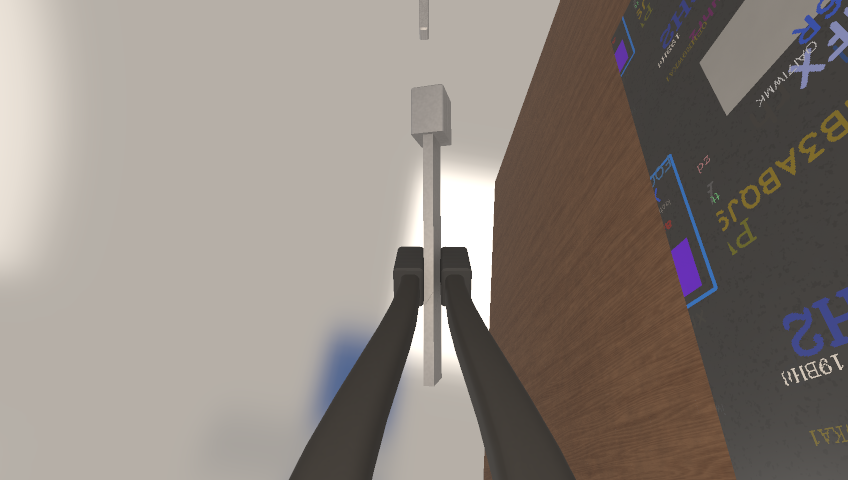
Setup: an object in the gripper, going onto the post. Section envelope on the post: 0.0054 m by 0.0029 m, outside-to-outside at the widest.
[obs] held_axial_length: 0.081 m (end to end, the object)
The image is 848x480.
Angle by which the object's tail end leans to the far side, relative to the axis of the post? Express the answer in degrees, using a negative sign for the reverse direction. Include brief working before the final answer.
If it were straight, the object would be seen about 61° from end-on
It's seen about 63° from end-on
Its tail end leans 63 - 61 = 2° to the far side, so its leading end points to the near side
So: +2
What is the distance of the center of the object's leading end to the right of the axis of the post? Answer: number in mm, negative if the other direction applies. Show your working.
Leading end at (431, 95), post at (423, 35)
Gap along the axis ≈ 19.2 mm
Pushed straight on, it lands at (431, 35)
Its miss has a component of 7.9 px right
Scale that way ≈ 3.34 px/mm
Offset = 7.9 / 3.34 = 2.4 mm
So: +2.4
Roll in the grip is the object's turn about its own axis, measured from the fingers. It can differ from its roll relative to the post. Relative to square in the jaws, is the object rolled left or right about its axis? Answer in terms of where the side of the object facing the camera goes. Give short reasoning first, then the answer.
Across its leading end, its midline runs from (416, 97) to (447, 93)
Square in the fingers, that would run from (415, 95) to (447, 94)
So it's rolled about 14° left
So: left
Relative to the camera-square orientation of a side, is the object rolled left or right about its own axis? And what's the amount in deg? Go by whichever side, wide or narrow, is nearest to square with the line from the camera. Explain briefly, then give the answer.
Across its leading end, its midline runs from (416, 97) to (447, 93)
Square to the camera, that would run from (415, 95) to (447, 94)
So it's rolled about 14° left
So: 14° left
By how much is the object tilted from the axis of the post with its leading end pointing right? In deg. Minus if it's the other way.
0
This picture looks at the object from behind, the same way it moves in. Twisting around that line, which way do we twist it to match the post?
Clockwise.
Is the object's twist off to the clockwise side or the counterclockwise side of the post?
counterclockwise
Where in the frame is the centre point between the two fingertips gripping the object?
(432, 263)
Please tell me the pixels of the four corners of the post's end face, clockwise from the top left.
(420, 29), (426, 29), (427, 39), (421, 40)
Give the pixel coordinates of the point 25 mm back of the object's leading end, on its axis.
(432, 178)
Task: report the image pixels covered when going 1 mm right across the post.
3.3
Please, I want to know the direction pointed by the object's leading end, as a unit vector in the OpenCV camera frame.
[0.00, -0.99, 0.10]
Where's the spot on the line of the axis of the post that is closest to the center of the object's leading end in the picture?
(423, 94)
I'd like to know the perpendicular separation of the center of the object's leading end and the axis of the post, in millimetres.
2.4
